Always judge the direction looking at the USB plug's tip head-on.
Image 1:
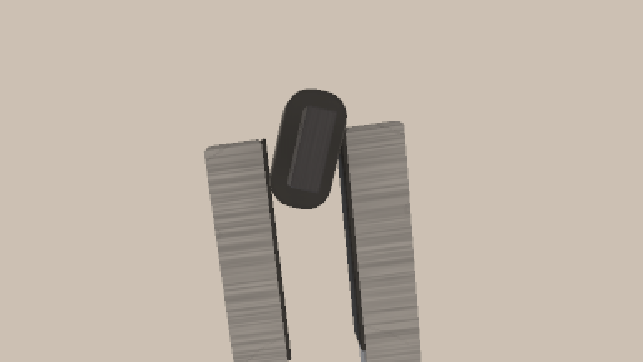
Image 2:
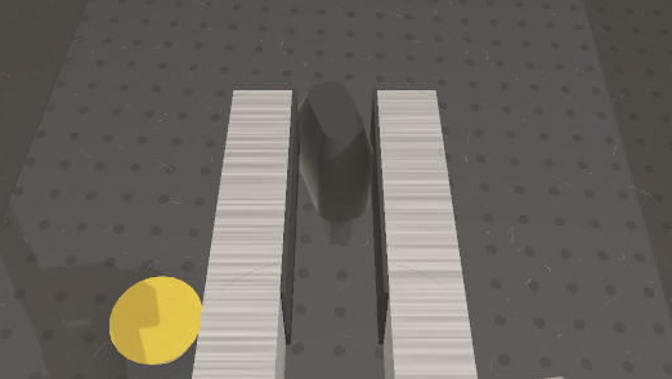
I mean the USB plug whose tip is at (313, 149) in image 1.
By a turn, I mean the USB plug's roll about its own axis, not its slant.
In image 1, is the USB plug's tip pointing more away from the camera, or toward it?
toward
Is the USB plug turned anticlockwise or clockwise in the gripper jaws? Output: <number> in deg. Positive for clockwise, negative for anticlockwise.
19
